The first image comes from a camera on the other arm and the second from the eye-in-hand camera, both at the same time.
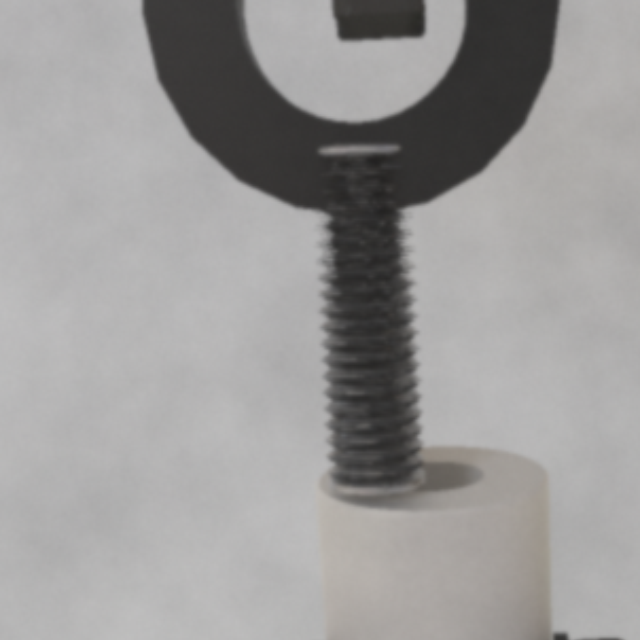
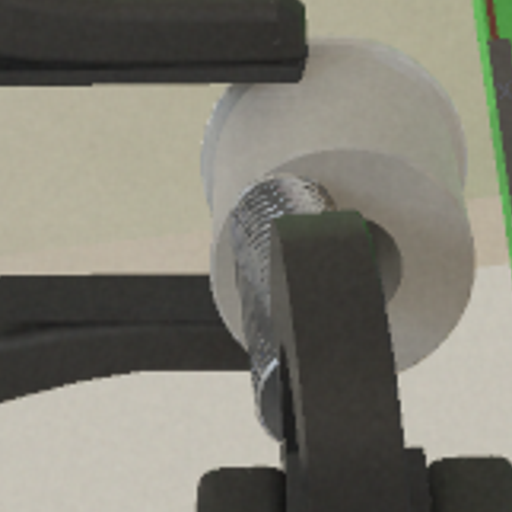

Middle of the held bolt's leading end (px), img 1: (377,485)
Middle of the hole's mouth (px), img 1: (432,476)
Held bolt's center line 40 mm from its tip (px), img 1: (356,70)
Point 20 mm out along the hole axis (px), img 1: (423,284)
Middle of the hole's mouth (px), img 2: (343,269)
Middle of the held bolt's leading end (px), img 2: (283,220)
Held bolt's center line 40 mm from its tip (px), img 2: (329,447)
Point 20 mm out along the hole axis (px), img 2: (351,374)
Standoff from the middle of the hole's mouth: 0.8 mm
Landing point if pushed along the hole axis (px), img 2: (283,216)
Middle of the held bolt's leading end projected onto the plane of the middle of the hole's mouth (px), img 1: (377,493)
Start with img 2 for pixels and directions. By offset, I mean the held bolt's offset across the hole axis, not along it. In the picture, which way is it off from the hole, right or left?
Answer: left
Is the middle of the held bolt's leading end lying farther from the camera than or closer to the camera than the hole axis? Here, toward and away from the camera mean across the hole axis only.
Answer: Closer
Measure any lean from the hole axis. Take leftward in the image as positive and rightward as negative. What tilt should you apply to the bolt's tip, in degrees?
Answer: -4°
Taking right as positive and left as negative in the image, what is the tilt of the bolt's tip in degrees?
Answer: -4°
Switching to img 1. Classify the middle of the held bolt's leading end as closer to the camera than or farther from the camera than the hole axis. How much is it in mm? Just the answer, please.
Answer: Closer, 5.1 mm
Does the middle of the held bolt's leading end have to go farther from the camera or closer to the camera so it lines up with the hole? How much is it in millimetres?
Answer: Farther, 5.1 mm
